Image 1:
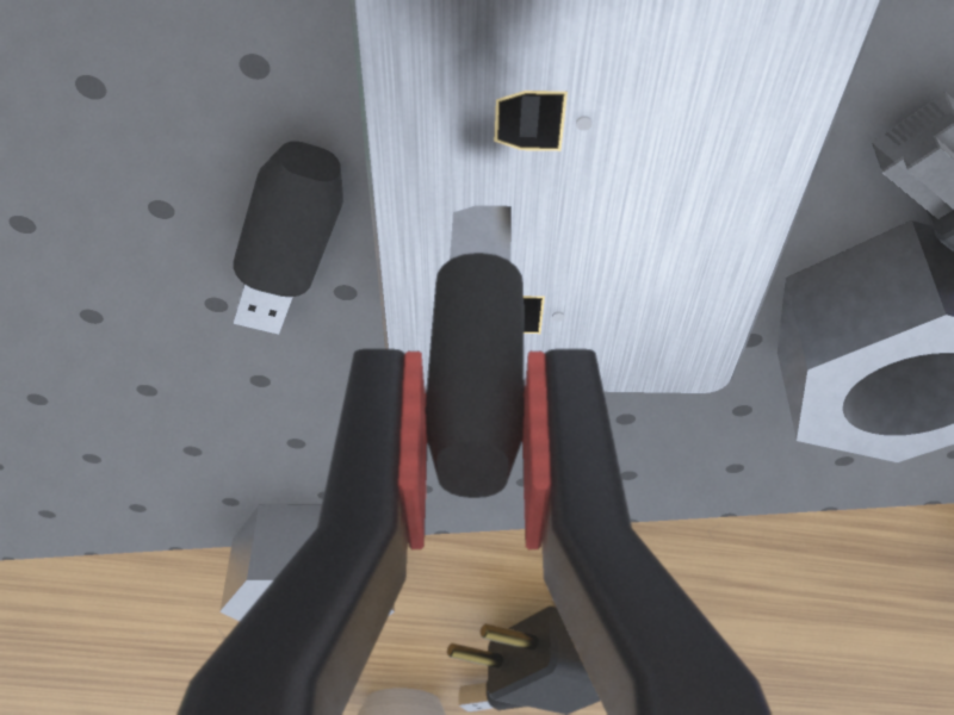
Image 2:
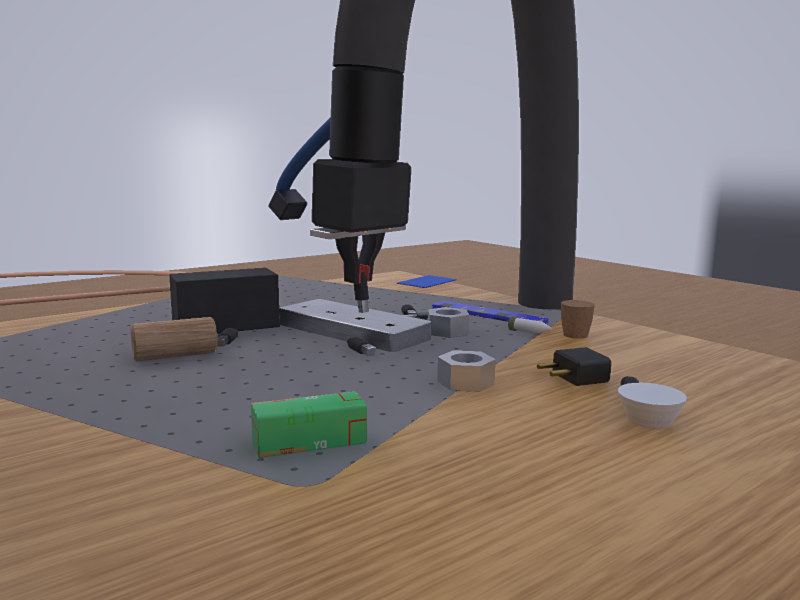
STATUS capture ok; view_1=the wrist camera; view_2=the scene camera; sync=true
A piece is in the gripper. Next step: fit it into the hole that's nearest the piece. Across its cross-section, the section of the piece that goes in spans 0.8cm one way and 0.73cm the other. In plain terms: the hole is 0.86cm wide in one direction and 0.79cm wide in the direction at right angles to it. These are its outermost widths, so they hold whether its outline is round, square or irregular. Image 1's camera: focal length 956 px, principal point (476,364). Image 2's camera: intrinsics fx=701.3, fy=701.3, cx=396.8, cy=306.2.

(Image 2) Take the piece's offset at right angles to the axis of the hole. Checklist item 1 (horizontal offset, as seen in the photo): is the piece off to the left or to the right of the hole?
Right

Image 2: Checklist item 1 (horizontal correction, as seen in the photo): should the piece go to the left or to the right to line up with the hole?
Left

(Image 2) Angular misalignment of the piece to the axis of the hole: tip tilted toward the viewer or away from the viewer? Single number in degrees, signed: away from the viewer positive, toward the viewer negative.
-3.6

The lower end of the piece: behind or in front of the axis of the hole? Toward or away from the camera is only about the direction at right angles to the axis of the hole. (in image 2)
In front

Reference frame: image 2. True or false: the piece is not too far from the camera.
True

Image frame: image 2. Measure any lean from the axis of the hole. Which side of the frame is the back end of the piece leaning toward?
Left

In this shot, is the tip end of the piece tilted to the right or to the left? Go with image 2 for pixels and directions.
It's tilted to the right.
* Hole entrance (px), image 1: (529,121)
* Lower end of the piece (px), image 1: (481,229)
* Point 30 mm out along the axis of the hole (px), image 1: (536,306)
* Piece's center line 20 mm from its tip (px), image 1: (477,340)
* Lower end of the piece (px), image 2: (363,312)
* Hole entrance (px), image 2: (359,318)
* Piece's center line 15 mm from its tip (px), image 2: (361,296)
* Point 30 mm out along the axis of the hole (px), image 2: (359,287)
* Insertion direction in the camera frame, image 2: [-0.01, 0.97, 0.22]
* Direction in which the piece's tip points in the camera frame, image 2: [0.09, 0.98, 0.17]
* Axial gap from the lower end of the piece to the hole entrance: 9 mm
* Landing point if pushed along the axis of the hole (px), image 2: (363,321)
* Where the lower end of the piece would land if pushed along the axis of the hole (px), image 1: (482,181)

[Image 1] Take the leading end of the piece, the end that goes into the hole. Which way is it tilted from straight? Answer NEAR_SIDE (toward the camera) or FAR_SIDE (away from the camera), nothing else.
FAR_SIDE

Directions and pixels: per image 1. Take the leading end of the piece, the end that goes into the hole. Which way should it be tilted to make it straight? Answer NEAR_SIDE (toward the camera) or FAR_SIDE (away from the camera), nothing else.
NEAR_SIDE
